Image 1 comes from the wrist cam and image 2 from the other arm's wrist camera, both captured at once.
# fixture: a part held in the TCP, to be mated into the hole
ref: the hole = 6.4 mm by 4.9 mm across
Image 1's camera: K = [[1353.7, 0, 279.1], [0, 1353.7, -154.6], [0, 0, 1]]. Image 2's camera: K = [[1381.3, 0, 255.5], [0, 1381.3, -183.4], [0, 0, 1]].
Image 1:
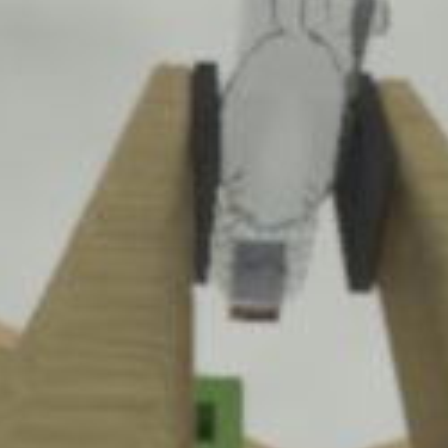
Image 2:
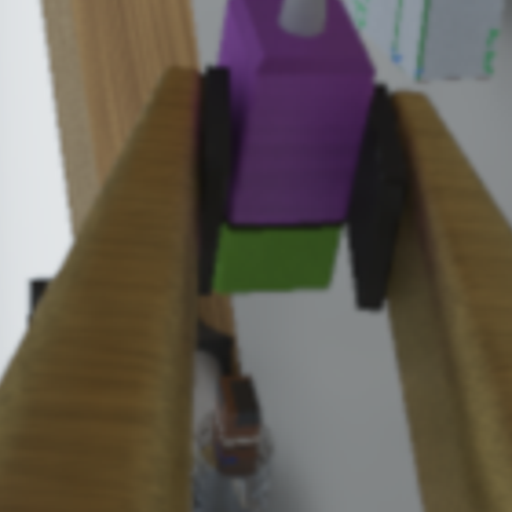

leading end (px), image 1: [253, 305]
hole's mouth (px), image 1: [189, 421]
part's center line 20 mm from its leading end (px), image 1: [270, 204]
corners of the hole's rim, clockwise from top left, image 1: [164, 400], [216, 402], [215, 442], [163, 440]
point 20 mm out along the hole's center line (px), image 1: [202, 349]
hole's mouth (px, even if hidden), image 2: [260, 248]
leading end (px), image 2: [239, 394]
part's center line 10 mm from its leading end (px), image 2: [232, 458]
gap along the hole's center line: 2.58 cm
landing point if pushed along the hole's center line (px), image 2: [273, 213]
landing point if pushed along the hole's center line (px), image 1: [231, 401]
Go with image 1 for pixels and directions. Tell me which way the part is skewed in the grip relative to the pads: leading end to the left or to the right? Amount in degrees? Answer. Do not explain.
2 degrees right
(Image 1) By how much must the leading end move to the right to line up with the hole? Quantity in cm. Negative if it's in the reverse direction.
-0.46
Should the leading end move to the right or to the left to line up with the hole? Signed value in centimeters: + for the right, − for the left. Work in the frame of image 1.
-0.46
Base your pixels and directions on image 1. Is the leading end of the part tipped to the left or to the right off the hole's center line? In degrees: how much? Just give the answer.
2 degrees right
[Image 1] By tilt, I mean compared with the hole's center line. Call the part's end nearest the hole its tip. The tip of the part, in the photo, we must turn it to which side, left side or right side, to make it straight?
left
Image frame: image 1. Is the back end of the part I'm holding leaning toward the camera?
No.
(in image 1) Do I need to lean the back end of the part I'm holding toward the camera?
Yes.
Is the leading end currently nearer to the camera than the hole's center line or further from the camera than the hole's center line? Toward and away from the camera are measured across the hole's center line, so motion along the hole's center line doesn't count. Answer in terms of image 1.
further
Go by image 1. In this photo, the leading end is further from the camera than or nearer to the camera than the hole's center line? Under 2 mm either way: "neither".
further
